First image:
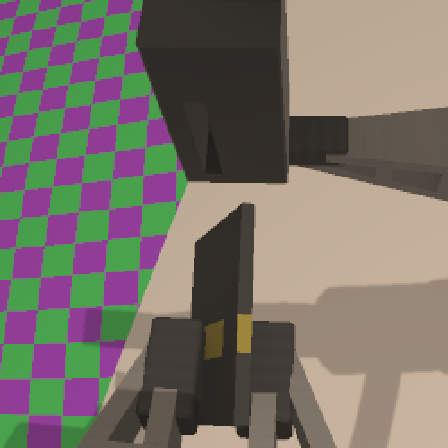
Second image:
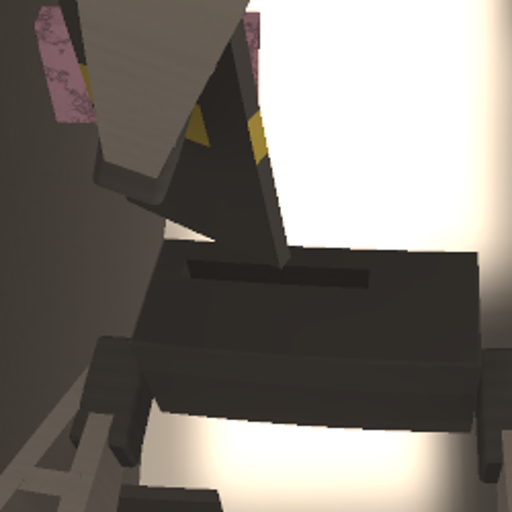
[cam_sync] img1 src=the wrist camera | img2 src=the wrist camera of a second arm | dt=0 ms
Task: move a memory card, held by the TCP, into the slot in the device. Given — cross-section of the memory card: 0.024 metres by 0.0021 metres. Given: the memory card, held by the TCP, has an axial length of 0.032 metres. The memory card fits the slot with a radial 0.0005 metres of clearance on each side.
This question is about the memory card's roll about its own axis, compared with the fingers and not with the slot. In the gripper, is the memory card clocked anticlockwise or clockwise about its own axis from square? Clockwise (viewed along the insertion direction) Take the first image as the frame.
Clockwise
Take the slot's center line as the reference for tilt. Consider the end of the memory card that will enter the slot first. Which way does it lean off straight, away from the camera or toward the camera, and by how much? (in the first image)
Toward the camera, 2°
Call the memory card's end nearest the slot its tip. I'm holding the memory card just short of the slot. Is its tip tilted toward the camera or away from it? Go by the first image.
Toward the camera.
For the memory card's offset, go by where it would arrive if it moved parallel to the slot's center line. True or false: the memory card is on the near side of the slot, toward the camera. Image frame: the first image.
False
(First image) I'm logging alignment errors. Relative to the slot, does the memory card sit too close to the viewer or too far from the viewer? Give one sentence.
It sits too far from the viewer.
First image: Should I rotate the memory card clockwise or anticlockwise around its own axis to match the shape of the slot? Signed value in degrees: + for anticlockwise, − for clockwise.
+25
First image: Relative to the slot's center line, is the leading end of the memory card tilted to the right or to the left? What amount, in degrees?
0 degrees
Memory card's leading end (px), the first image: (222, 224)
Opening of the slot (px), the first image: (204, 141)
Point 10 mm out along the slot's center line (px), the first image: (199, 200)
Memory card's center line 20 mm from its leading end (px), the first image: (216, 348)
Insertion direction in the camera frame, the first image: [0.02, -0.86, 0.51]
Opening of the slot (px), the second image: (273, 274)
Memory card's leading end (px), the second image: (203, 228)
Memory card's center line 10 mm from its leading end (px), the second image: (185, 168)
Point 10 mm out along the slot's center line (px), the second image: (264, 222)
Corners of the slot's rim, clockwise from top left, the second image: (185, 259), (369, 269), (368, 288), (180, 277)
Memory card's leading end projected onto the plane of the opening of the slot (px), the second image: (219, 287)
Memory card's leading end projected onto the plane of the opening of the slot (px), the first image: (226, 160)
